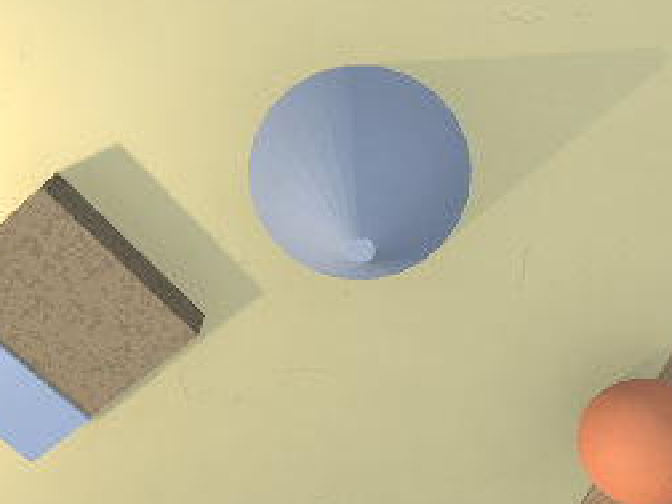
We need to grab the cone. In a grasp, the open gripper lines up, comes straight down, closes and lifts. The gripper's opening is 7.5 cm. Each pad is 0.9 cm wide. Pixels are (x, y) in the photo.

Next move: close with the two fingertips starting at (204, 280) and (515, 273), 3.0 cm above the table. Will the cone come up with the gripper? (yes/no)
no
